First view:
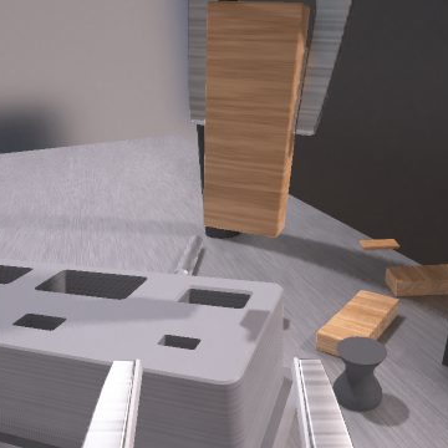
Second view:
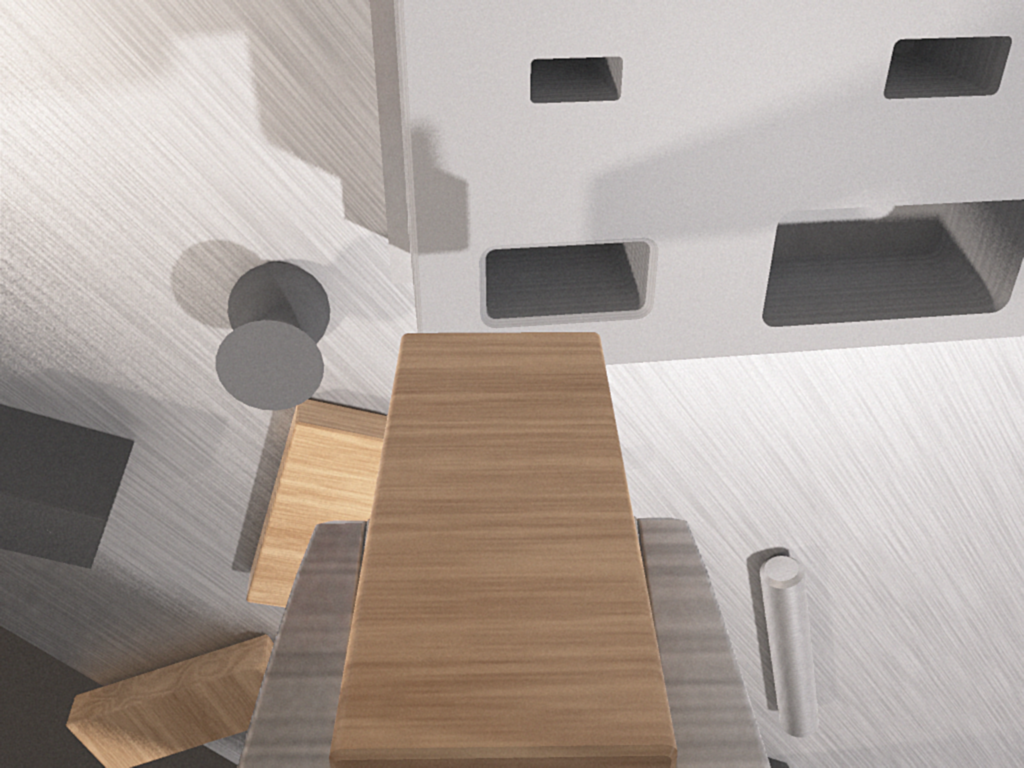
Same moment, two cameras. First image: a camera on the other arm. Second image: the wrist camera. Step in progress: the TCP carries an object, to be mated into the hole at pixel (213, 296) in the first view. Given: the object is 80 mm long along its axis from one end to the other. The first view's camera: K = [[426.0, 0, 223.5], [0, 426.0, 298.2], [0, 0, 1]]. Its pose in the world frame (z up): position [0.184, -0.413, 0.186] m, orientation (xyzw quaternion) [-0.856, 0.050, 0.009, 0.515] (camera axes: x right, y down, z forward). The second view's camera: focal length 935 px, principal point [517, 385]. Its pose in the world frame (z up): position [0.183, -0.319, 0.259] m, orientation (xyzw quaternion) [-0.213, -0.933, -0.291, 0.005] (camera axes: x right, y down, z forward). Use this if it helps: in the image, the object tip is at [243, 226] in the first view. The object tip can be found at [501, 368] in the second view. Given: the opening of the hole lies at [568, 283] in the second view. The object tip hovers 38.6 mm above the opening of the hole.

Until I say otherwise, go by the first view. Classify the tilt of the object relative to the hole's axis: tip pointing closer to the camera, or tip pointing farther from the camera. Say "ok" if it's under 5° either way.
ok
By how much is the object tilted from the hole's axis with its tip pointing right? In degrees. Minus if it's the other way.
-6
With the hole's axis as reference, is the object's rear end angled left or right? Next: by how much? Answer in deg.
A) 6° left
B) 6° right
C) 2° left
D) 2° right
B
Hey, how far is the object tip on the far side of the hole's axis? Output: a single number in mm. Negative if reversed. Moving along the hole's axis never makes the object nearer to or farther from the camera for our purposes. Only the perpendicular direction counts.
-11
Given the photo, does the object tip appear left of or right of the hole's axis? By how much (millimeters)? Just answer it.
right, 16 mm
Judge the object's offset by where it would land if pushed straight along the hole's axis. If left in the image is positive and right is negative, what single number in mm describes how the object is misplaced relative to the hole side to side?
-16 mm
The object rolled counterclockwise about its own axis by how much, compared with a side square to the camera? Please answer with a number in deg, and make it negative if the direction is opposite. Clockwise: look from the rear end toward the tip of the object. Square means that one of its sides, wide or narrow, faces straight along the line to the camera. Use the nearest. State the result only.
-16
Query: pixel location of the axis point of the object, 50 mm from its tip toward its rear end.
[252, 100]
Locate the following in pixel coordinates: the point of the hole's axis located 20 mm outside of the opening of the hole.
[210, 259]
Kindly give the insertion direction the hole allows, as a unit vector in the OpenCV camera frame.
[0.07, 0.88, 0.47]
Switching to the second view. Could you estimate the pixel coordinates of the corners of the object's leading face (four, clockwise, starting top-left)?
[405, 334], [596, 333], [592, 400], [409, 401]
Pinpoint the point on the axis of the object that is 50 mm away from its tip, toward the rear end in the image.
[502, 580]
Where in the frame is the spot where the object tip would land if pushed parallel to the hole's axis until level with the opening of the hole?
[478, 268]
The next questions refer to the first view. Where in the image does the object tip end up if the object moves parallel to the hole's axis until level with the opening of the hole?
[247, 304]
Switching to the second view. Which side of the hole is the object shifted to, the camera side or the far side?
The camera side, 10 mm.
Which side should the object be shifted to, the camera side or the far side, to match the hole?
The far side, 10 mm.
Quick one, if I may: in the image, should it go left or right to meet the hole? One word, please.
right
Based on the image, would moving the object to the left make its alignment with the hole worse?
Yes
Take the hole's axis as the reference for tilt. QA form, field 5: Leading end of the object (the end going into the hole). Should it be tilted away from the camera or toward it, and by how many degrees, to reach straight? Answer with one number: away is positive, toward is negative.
-2°
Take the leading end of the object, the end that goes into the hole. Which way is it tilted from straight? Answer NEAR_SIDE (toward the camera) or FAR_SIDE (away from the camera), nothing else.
FAR_SIDE
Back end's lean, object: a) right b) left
b
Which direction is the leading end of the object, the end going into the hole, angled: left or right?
right
